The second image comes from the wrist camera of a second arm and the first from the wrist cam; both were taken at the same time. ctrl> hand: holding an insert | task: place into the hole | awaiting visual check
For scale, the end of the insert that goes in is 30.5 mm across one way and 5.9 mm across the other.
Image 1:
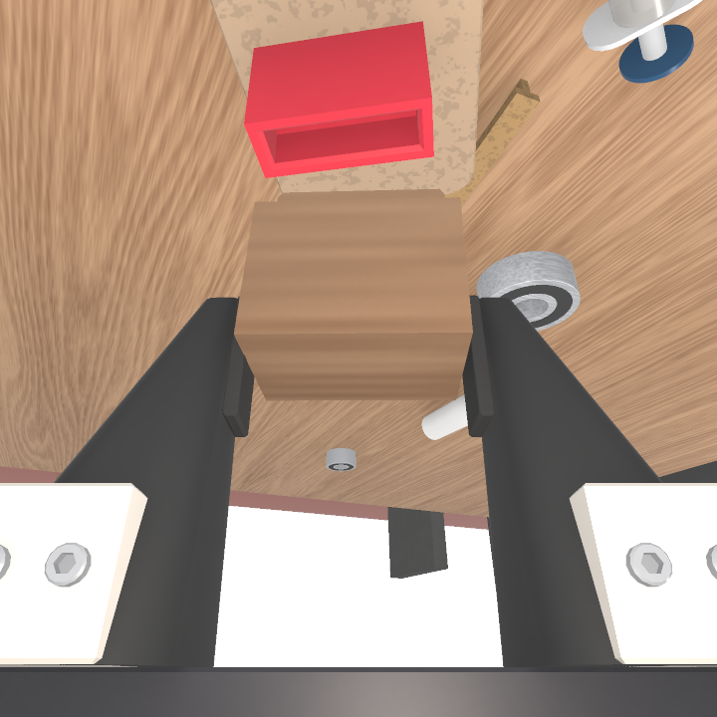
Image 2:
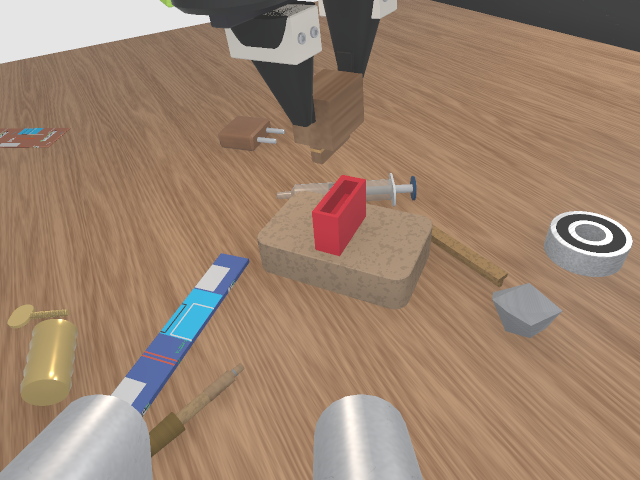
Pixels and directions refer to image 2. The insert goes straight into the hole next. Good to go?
Not yet. Turn the insert 5° counterclockwise, as seen from its rear end. Move the insert 3 mm right and 7 mm to the near side. Then guide it straight in.

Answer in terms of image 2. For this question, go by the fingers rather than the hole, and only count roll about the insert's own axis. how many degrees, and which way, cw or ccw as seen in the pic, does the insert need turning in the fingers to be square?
3° cw

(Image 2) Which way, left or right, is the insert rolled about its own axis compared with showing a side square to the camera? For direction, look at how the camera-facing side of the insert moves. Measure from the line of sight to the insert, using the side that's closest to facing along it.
left
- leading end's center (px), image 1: [361, 202]
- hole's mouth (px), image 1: [342, 141]
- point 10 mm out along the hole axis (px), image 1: [342, 173]
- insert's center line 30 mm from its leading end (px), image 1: [357, 338]
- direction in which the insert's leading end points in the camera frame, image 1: [0.02, -0.88, 0.48]
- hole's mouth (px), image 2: [340, 194]
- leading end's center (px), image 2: [331, 149]
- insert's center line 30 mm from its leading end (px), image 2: [327, 95]
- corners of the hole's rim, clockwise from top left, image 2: [344, 178], [358, 181], [334, 213], [319, 209]
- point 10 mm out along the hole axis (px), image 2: [339, 179]
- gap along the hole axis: 24 mm
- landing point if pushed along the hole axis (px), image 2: [334, 188]
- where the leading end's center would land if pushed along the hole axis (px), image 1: [359, 115]

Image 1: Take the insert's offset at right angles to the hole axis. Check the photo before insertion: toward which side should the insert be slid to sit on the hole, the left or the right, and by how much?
The left, 4 mm

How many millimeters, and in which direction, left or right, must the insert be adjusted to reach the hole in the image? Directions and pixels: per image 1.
4 mm, left
